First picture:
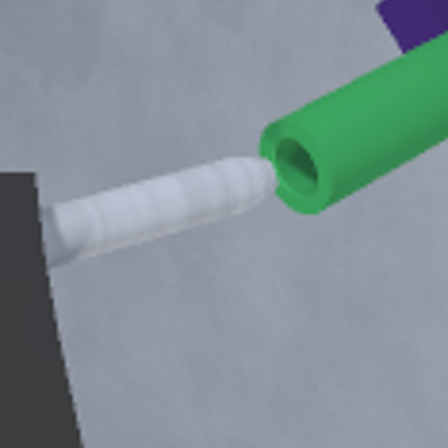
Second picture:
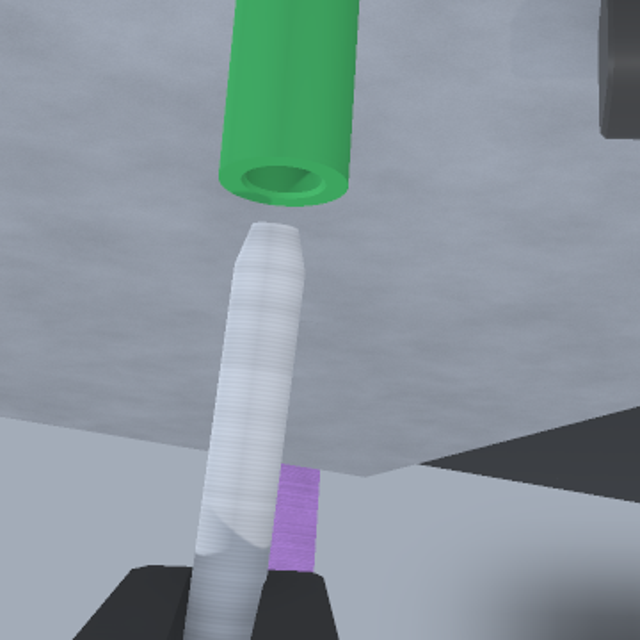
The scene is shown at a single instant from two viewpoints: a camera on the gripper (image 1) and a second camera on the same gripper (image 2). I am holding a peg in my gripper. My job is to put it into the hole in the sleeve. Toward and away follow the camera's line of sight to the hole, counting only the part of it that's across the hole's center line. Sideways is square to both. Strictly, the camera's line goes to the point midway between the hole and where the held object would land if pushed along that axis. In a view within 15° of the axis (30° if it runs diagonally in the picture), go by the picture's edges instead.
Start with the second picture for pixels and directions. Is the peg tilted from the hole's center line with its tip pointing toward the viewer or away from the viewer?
Toward

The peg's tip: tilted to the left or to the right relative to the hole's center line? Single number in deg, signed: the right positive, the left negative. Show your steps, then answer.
Tip at (275, 227)
20 mm back along its center line: (240, 494)
If it were straight, that would be at (254, 491)
The difference has a component of 13.9 px to the left
At about 13.94 px/mm, that's 13.9 / 13.94 = 1.0 mm
Its back end leans asin(1.0 / 20) = 3° that way, so its tip points to the right
Final answer: 3
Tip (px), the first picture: (266, 176)
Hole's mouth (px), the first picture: (294, 168)
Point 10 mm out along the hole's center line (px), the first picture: (222, 207)
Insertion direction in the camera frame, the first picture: [0.73, -0.25, 0.63]
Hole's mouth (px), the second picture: (283, 182)
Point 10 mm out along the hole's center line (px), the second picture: (273, 307)
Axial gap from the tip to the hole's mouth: 3.5 mm
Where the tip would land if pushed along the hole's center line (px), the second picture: (278, 184)
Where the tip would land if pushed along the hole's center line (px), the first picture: (291, 162)

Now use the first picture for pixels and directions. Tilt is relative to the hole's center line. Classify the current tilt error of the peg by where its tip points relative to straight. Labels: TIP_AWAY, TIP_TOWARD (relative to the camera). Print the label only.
TIP_TOWARD

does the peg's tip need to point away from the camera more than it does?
yes
